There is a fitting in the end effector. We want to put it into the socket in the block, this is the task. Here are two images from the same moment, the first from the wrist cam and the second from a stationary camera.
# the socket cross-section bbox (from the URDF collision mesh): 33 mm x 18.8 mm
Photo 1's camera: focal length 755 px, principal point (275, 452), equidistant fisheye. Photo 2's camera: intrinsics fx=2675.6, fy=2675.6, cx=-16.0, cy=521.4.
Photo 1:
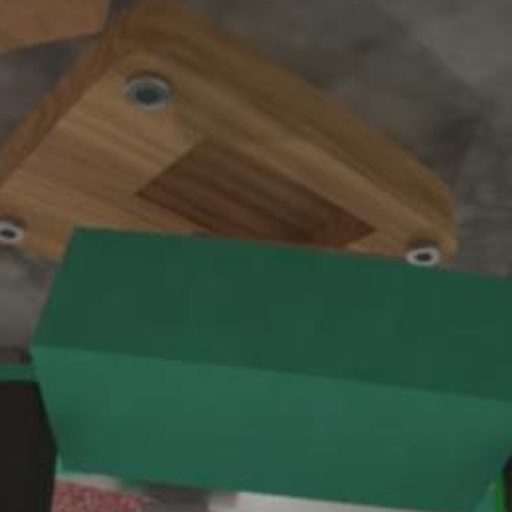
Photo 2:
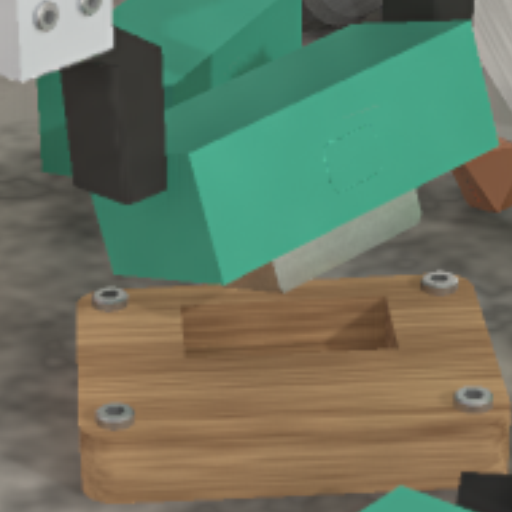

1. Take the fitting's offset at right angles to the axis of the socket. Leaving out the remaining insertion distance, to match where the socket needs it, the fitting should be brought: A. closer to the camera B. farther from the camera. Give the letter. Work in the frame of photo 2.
A
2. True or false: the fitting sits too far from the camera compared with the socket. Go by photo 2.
True
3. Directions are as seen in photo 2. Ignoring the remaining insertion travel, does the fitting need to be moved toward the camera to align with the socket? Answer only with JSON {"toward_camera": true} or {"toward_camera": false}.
{"toward_camera": true}
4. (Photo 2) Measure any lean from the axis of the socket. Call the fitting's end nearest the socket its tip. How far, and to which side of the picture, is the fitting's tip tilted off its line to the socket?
14° to the right
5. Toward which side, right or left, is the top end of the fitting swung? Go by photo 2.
left
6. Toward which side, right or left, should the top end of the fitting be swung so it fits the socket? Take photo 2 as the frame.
right
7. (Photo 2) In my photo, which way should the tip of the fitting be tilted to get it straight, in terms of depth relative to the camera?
Away from the camera
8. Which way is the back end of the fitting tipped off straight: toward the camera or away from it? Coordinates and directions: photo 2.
The back end is tipped away from the camera.
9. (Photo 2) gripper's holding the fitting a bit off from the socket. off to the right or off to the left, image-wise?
to the right
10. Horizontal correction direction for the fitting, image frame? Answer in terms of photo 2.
left
